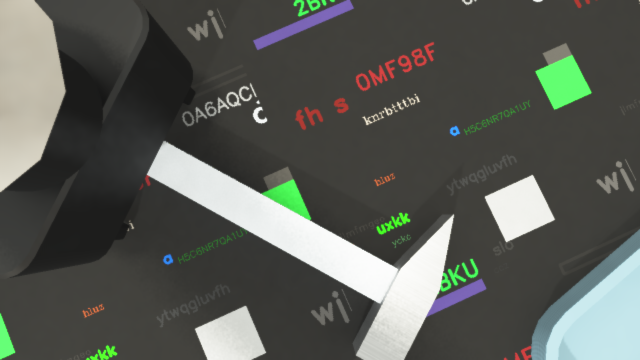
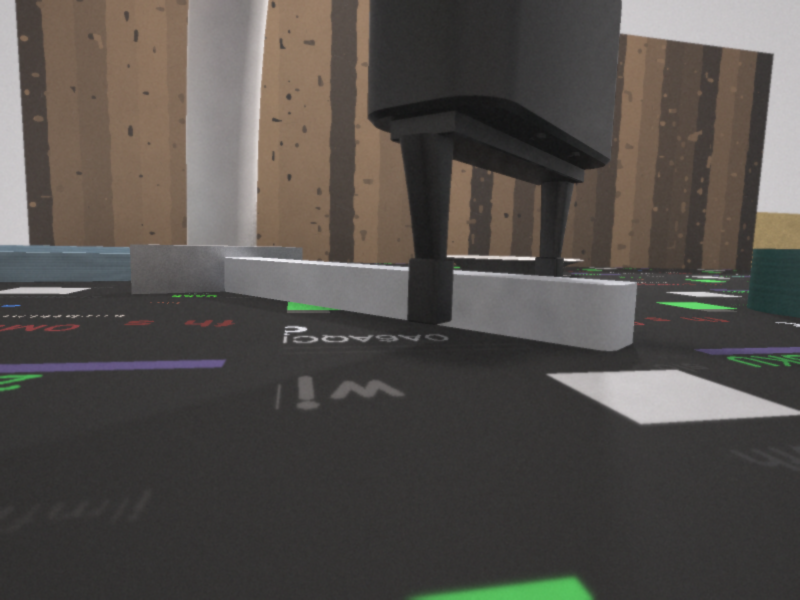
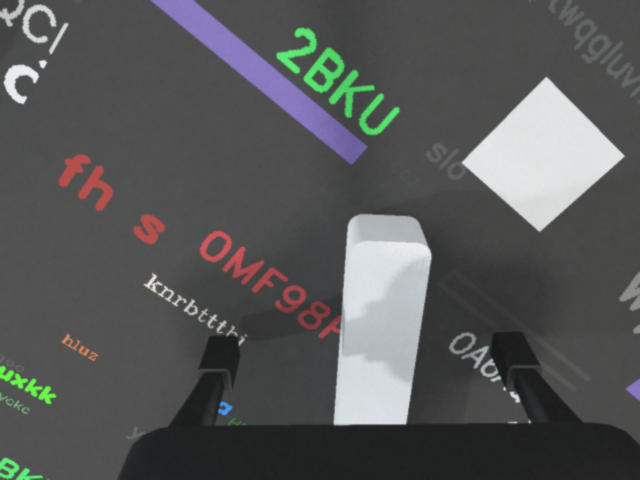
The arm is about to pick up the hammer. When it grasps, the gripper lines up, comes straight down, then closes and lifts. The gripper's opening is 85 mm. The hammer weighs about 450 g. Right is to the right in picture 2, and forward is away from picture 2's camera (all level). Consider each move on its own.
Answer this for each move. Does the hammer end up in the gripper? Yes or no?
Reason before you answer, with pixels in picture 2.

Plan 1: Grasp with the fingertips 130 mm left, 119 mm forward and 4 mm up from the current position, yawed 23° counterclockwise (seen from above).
Open fingertips: (203, 273) and (280, 267)
Their height above the table: 11 mm
Way in: clear.
The fingers overlap it by 14 mm from their tips.
Width at the pads: 65 mm
Once gripped, the pads press on it about 15° from head-on.
Weight: about 450 g
Center of mass: (249, 269), 13 mm horizontally from the middle of where it's gripped
The pads can hold that.
Answer: Yes

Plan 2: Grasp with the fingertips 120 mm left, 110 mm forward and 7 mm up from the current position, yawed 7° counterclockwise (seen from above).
Open fingertips: (198, 268) and (307, 265)
Their height above the table: 14 mm
Way in: clear.
The fingers overlap it by 12 mm from their tips.
Width at the pads: 57 mm
Once gripped, the pads press on it about 10° from head-on.
Weight: about 450 g
Center of mass: (249, 269), 18 mm horizontally from the middle of where it's gripped
The pads can hold that.
Answer: Yes
